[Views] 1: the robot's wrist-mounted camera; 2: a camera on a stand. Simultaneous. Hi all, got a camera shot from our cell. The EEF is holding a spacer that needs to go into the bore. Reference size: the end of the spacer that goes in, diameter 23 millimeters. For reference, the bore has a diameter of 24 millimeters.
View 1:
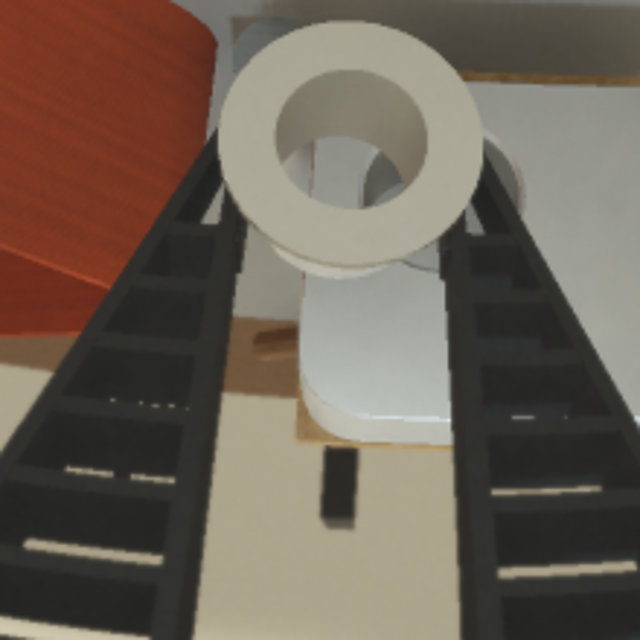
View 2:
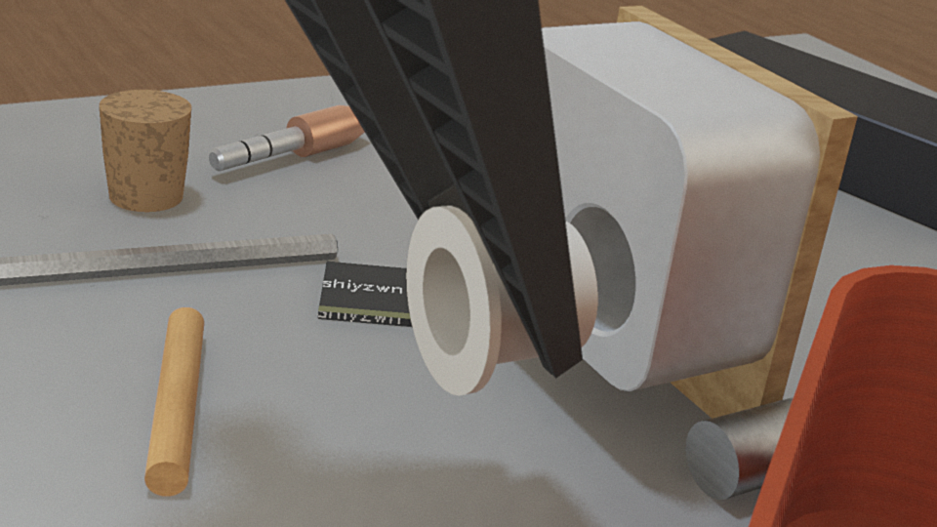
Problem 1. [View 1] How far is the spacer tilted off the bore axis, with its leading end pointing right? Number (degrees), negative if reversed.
-3
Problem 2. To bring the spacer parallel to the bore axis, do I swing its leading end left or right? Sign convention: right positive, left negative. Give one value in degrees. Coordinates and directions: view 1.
3
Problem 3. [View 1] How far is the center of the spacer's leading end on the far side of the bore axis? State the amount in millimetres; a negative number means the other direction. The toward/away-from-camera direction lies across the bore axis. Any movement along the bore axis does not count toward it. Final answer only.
-9.5
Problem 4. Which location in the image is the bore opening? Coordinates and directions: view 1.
(442, 193)
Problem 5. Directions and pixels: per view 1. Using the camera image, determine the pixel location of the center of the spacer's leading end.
(339, 197)
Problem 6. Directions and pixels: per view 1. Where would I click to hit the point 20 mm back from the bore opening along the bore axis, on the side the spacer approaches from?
(455, 145)
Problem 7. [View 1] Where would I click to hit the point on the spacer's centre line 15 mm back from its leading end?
(347, 158)
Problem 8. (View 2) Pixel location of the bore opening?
(594, 269)
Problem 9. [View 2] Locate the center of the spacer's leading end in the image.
(561, 285)
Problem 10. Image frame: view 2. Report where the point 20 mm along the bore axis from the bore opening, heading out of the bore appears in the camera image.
(504, 285)
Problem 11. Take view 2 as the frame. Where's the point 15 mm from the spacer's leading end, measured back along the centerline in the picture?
(483, 296)
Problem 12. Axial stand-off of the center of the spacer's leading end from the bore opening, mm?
18.9 mm
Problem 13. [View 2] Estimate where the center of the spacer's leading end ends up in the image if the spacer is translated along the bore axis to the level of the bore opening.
(649, 269)
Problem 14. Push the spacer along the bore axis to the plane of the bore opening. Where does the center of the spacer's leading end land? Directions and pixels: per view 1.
(338, 237)
